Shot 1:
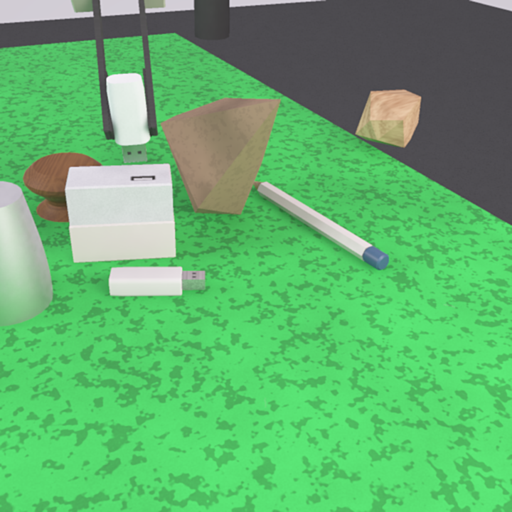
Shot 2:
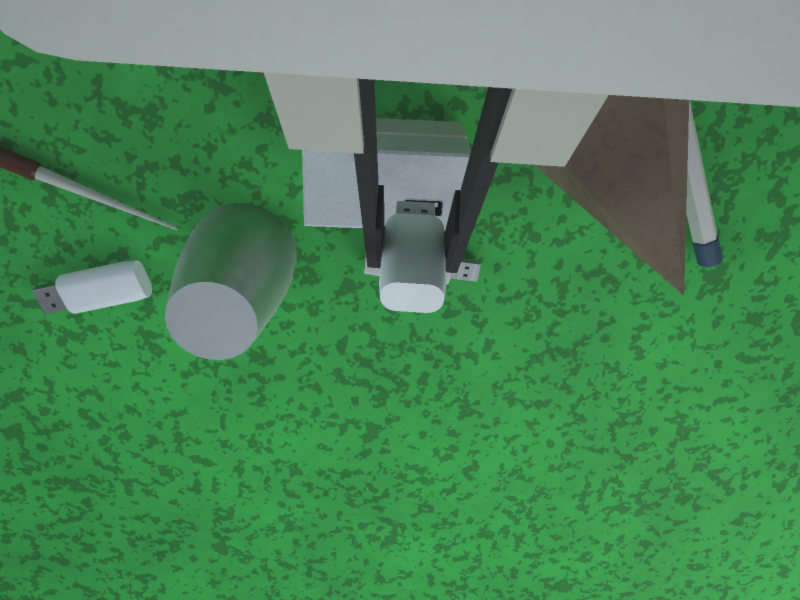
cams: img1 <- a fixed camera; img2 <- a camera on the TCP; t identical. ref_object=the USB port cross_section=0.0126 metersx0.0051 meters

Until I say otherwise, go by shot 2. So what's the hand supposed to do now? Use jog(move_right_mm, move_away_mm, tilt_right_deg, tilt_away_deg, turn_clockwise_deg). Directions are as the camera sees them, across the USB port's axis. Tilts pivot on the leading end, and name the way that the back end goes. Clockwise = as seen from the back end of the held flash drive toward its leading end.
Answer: jog(2.5, 3.9, 5, -9, 0)

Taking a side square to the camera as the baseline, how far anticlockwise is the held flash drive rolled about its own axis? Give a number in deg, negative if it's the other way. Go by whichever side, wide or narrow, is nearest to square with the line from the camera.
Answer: -2
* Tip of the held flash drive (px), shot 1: [135, 159]
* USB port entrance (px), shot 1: [143, 178]
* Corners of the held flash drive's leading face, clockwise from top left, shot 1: [124, 158], [147, 156], [147, 161], [124, 163]
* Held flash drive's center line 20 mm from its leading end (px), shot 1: [130, 126]
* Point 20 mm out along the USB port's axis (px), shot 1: [140, 142]
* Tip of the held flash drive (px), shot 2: [415, 207]
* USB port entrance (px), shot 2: [423, 207]
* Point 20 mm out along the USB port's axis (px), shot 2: [427, 230]
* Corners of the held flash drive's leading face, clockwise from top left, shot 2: [396, 200], [435, 202], [433, 215], [396, 212]
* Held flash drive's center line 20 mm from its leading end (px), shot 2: [414, 242]
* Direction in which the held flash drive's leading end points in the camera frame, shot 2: [0.04, -0.62, 0.79]
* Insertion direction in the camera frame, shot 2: [-0.03, -0.48, 0.88]
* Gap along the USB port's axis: 9.2 mm
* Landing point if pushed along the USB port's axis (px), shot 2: [413, 198]
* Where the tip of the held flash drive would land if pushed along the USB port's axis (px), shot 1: [136, 175]

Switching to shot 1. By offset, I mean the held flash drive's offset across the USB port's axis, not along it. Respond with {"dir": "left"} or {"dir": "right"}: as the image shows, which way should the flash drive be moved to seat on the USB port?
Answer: {"dir": "right"}
